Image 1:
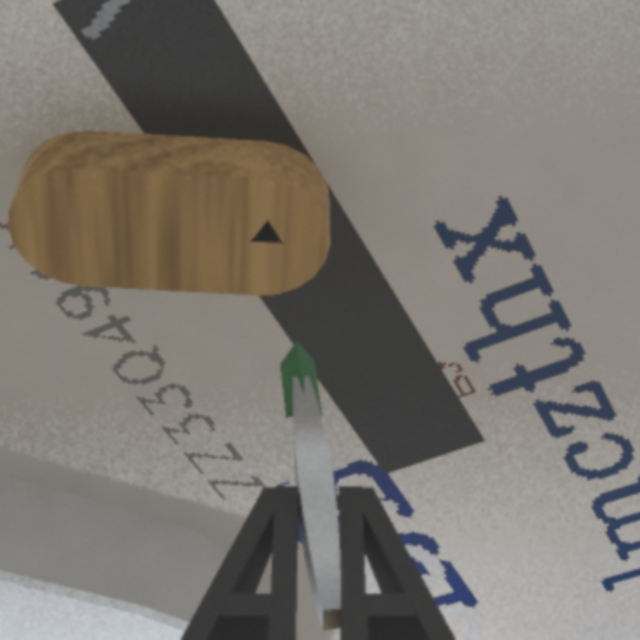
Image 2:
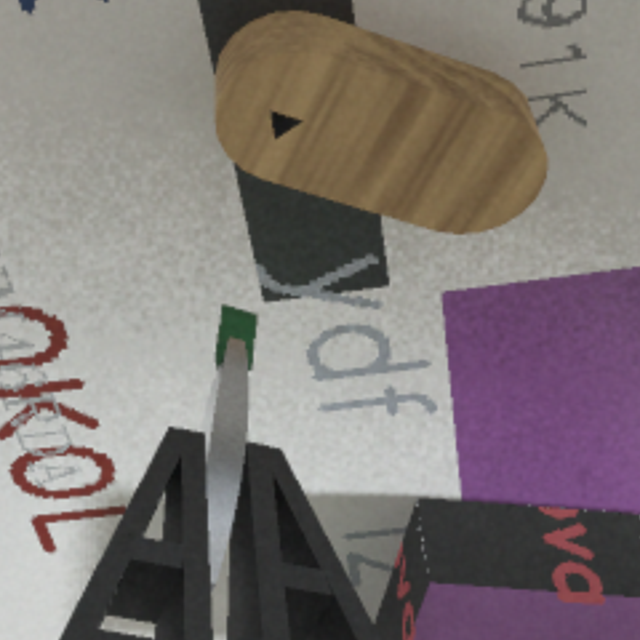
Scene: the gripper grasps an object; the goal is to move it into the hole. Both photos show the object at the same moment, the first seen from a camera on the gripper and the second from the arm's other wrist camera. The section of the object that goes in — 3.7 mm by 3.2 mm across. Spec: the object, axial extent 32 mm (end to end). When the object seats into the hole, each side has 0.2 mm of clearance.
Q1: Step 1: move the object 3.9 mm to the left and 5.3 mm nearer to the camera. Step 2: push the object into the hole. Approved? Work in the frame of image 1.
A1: No. That move goes the wrong way. Swing the object's back end 6 deg to the left, pivoting on its tip. Roll it 4 deg clockwise, as seen from its back end. Move the object 3.9 mm to the left and 5.3 mm further from the camera. Then push it straight in.
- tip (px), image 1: (297, 354)
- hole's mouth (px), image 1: (267, 235)
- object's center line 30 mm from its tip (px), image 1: (329, 603)
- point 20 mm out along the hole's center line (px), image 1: (260, 344)
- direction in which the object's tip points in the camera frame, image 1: [-0.10, -0.60, 0.79]
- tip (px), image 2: (236, 316)
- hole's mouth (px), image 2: (282, 123)
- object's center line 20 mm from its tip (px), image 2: (216, 475)
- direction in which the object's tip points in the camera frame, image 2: [0.10, -0.57, 0.82]
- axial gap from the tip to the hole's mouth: 27.1 mm
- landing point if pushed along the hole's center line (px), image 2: (234, 150)
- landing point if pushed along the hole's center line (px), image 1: (300, 201)

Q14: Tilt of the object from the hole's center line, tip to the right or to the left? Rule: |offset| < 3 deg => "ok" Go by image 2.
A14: right

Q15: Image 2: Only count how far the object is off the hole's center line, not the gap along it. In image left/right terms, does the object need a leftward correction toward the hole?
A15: No

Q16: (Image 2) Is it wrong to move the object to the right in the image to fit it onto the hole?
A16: No
